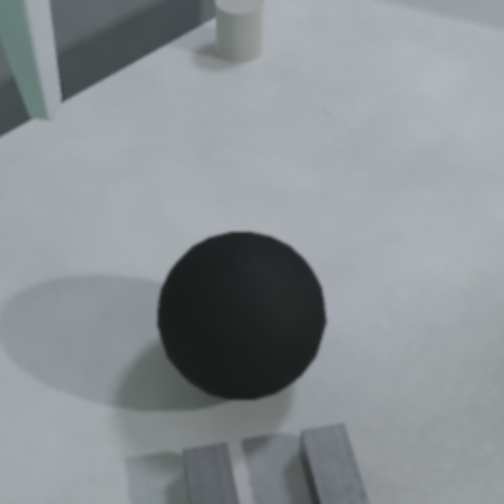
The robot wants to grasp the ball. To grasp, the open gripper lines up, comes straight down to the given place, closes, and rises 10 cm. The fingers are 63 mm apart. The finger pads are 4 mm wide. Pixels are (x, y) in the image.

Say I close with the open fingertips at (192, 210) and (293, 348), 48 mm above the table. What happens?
It slips out of the fingers as they lift.
